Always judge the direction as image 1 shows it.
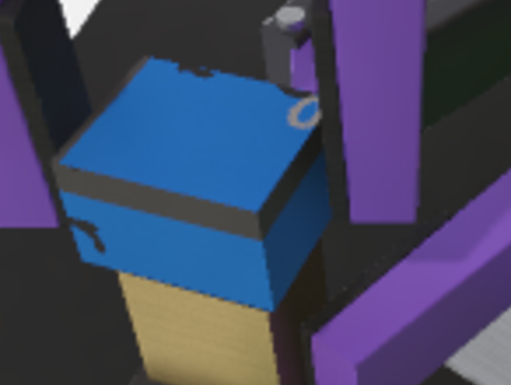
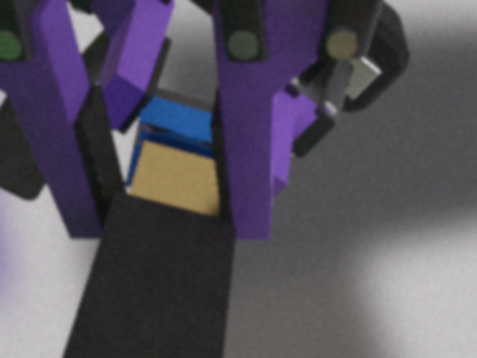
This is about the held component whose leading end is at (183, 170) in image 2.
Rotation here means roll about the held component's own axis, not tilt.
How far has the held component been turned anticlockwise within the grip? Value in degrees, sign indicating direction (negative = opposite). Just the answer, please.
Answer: -20
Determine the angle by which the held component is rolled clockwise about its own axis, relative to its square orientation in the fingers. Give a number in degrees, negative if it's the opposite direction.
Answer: 20
